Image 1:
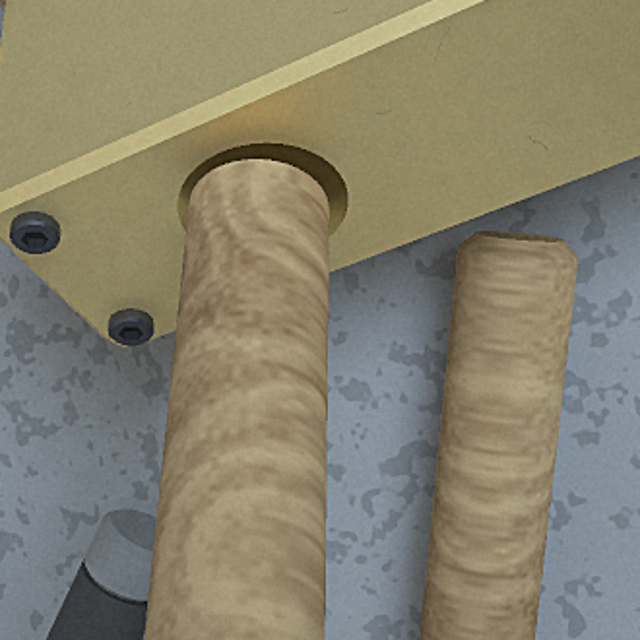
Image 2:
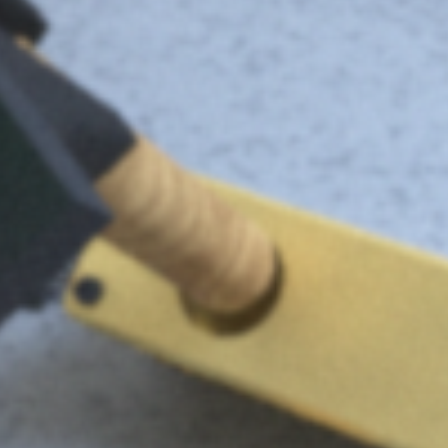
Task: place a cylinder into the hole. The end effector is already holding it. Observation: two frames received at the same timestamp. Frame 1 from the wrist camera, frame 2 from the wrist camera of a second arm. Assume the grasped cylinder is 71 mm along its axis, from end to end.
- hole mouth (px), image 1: (262, 205)
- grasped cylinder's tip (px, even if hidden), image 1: (259, 197)
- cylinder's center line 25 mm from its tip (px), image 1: (249, 382)
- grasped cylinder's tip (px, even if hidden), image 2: (236, 270)
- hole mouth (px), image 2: (230, 281)
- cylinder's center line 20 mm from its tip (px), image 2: (178, 228)
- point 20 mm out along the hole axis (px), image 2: (178, 249)
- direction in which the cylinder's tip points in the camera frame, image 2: [0.36, 0.34, 0.87]
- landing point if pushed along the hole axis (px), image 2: (238, 271)
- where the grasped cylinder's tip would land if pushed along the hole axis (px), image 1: (259, 192)

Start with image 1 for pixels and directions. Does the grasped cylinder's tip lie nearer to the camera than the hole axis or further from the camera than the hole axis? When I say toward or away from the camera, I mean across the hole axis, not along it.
nearer

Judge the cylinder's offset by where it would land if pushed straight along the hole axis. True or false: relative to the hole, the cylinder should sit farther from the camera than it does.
True

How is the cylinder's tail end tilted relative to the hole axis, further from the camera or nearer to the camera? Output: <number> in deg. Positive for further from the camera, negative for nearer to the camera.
0

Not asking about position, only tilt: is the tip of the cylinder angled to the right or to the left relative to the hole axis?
right

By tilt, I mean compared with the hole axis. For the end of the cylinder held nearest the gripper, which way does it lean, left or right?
left

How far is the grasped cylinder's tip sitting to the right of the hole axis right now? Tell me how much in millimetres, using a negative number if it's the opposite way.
-0.3
